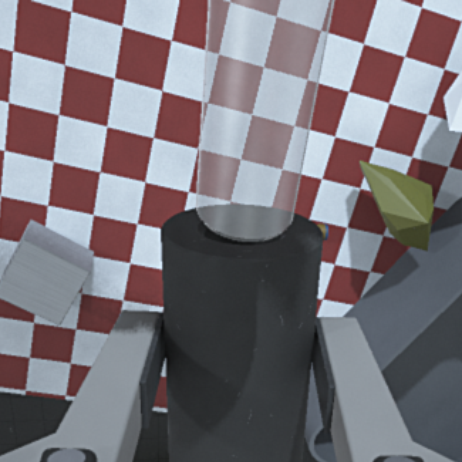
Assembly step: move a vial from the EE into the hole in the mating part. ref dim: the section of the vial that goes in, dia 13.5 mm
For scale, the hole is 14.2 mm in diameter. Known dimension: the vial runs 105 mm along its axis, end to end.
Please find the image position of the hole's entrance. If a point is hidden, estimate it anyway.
(242, 228)

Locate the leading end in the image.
(244, 214)

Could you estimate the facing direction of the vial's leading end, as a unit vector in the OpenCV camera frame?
[-0.14, 0.68, 0.72]

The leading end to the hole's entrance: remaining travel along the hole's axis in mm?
11.8 mm

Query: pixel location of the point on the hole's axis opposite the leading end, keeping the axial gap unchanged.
(244, 163)

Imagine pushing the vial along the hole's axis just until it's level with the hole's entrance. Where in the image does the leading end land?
(241, 292)

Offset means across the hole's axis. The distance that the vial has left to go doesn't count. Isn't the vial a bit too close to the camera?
Yes

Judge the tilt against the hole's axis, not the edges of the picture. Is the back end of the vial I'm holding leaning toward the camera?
Yes.

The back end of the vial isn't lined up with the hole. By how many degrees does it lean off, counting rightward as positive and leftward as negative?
+5°

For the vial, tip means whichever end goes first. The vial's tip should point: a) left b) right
b
